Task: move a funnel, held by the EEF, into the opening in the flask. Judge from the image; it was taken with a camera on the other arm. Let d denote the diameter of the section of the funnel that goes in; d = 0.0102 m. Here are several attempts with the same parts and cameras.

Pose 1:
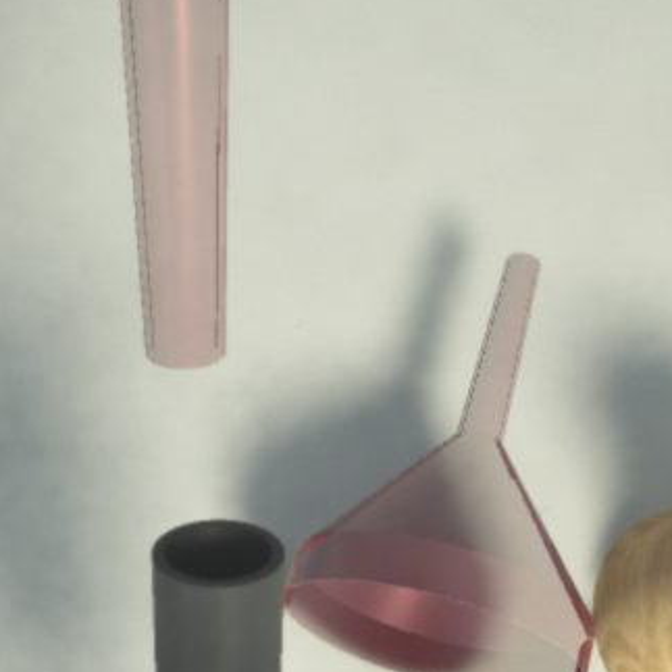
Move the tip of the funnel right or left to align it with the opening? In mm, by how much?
3 mm right

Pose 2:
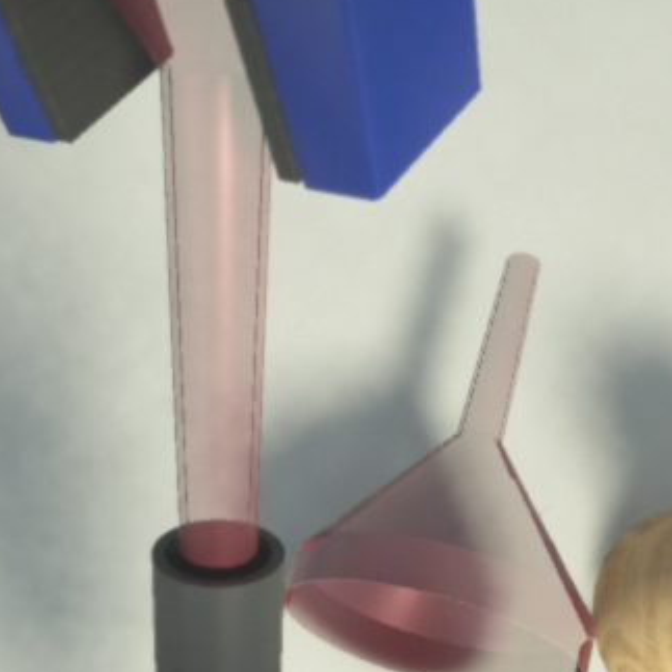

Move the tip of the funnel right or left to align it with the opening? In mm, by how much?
0 mm

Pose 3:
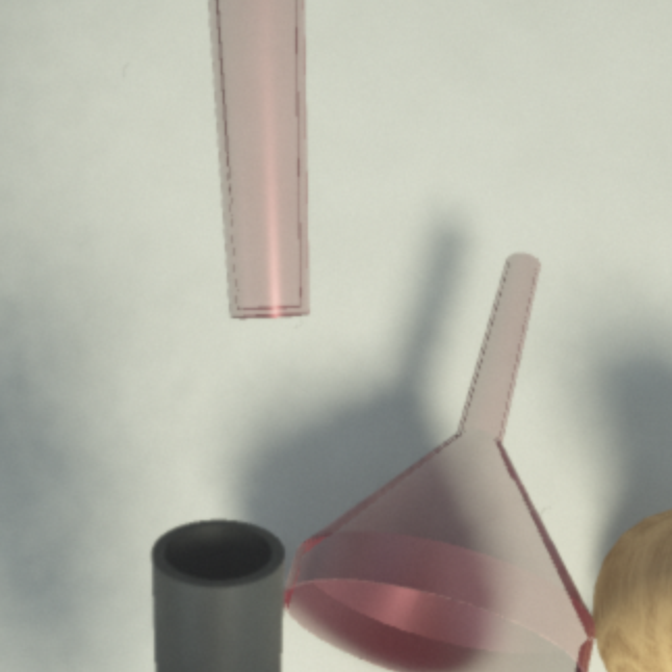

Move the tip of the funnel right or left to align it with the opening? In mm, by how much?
5 mm left

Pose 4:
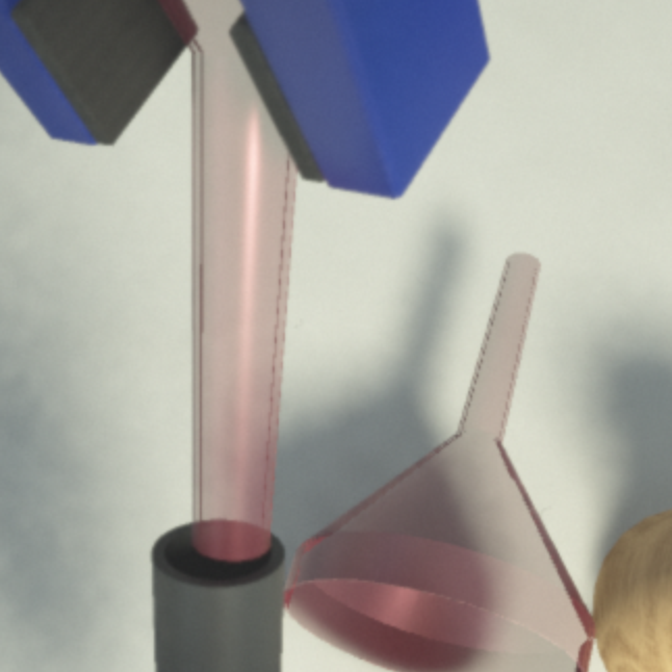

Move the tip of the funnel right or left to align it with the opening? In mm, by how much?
1 mm left

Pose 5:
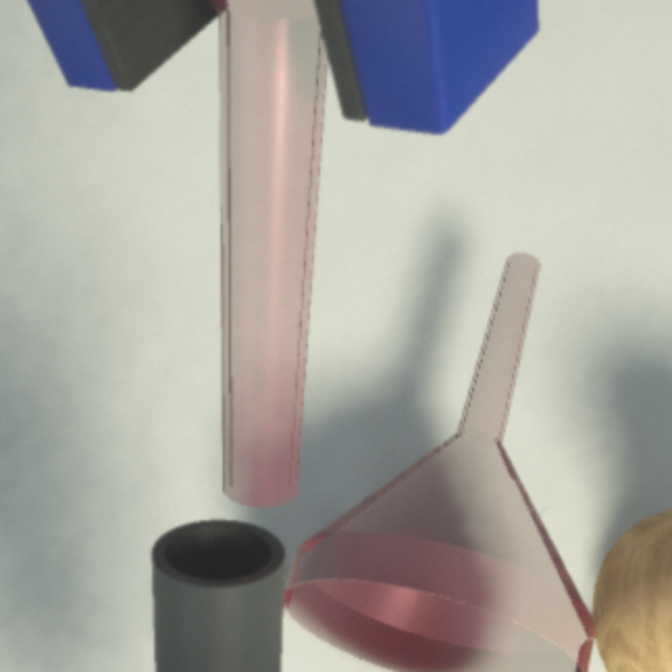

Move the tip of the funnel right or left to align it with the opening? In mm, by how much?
4 mm left

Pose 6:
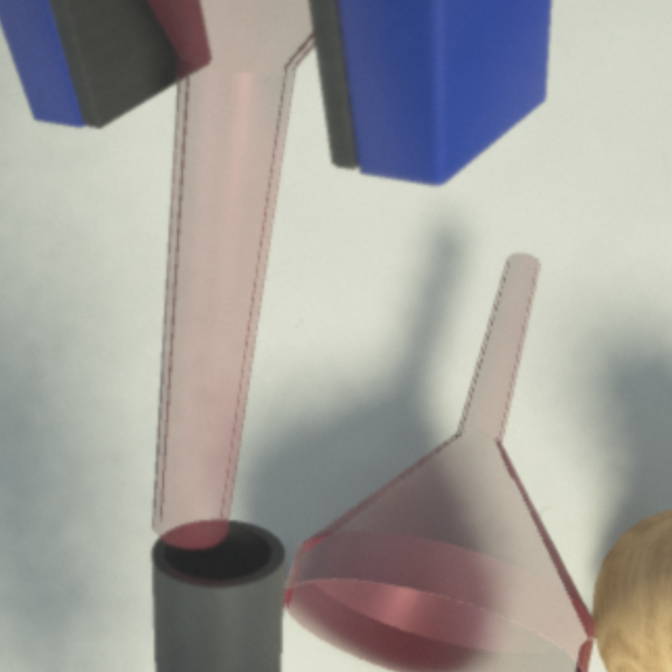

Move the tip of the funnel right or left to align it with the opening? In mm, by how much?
3 mm right

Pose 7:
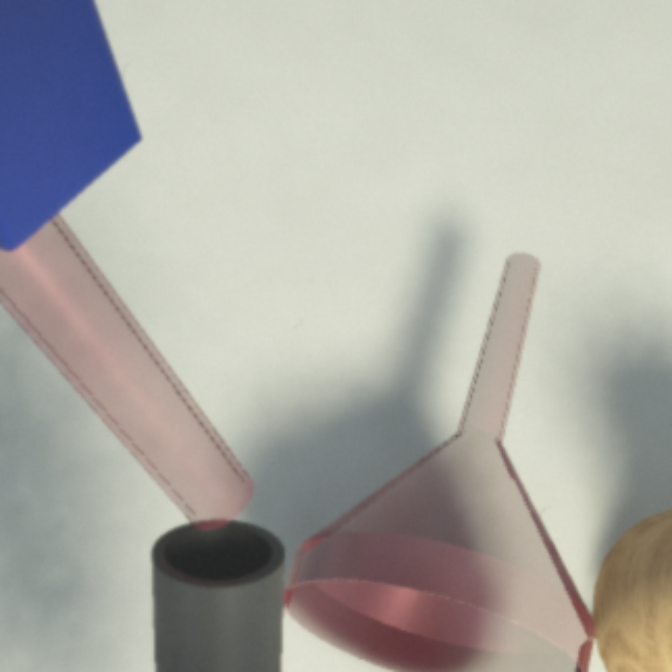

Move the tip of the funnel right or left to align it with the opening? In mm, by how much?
0 mm

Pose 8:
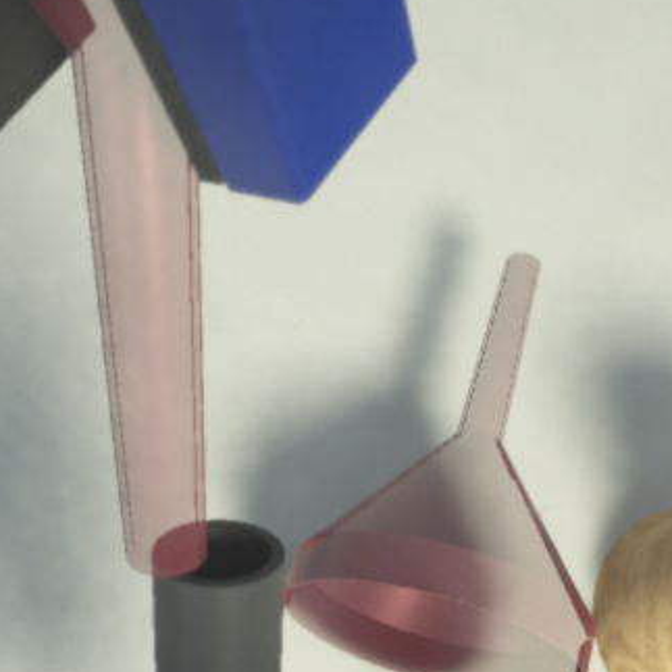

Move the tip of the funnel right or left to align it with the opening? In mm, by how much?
5 mm right
